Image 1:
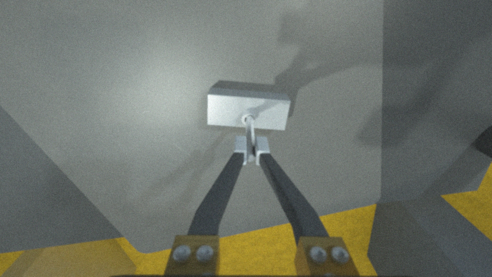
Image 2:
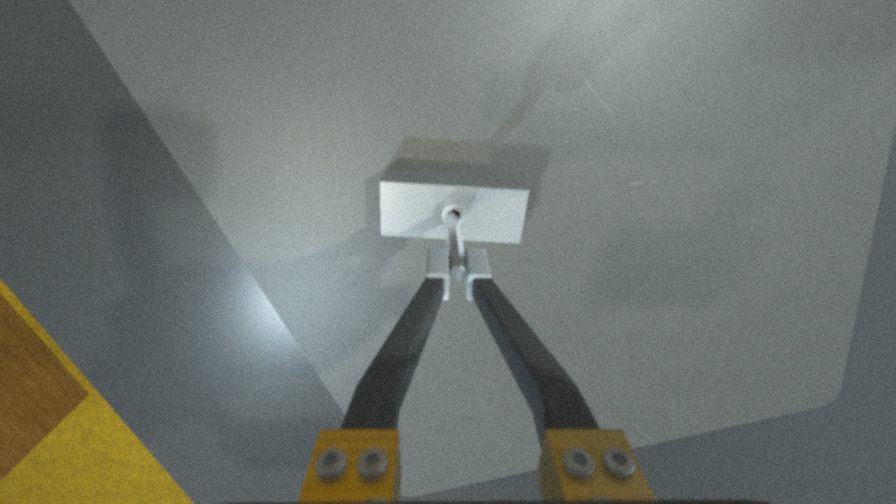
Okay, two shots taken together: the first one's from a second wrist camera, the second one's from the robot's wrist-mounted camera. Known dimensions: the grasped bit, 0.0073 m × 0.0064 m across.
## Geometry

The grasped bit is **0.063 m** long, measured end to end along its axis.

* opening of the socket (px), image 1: [248, 120]
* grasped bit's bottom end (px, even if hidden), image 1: [249, 118]
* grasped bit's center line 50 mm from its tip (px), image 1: [250, 148]
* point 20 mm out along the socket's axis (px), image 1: [248, 129]
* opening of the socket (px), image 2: [453, 215]
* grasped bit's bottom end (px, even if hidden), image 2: [451, 218]
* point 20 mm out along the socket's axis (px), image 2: [454, 231]
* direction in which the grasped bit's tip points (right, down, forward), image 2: [-0.03, -0.42, 0.91]
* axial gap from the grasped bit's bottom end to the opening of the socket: 1 mm
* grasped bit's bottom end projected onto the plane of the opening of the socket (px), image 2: [451, 218]
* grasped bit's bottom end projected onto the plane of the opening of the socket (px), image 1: [249, 118]

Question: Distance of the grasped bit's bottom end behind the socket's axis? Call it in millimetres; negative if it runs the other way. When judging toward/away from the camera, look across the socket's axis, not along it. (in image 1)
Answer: -1

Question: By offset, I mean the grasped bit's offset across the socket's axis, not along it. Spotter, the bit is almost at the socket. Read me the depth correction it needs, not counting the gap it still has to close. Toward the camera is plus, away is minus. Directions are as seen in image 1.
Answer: -1 mm

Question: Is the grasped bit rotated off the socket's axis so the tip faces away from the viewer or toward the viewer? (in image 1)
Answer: toward

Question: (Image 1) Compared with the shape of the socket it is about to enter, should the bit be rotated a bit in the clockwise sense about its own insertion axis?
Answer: No

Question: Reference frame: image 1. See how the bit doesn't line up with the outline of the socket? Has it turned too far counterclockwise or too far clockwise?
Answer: clockwise

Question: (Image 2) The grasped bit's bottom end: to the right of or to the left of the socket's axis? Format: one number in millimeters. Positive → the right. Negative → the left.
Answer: -1

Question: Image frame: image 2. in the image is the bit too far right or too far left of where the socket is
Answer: too far left

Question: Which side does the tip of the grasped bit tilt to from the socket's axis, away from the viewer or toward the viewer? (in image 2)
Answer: away

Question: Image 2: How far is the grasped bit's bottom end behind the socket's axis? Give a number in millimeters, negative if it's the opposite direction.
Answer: +1

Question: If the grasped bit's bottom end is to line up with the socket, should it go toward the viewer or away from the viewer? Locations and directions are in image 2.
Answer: toward
